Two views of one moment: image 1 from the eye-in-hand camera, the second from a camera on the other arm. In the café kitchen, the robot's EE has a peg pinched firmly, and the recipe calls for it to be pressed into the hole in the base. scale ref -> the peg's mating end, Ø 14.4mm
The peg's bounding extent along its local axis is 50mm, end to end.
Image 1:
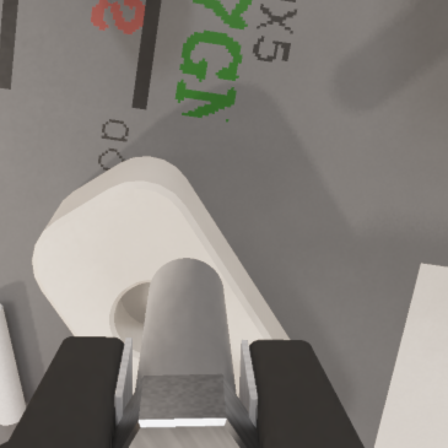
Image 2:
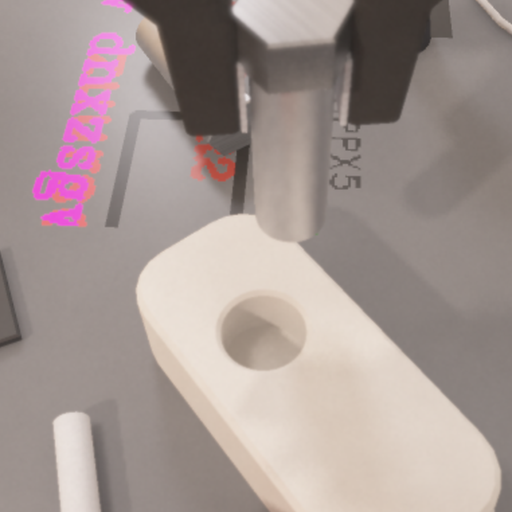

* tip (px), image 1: (186, 292)
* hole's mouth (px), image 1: (154, 321)
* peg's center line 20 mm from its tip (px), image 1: (186, 347)
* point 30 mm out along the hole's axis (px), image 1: (145, 402)
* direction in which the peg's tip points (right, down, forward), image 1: [0.01, -0.23, 0.97]
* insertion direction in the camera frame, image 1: [0.01, -0.23, 0.97]
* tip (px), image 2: (290, 213)
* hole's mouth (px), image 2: (263, 329)
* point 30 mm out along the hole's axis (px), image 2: (259, 247)
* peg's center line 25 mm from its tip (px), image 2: (291, 126)
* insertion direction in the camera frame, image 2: [0.02, 0.55, 0.83]
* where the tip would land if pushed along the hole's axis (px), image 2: (290, 265)
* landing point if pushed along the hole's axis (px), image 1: (186, 255)
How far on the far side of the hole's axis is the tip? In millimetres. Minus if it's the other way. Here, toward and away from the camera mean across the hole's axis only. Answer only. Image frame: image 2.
17
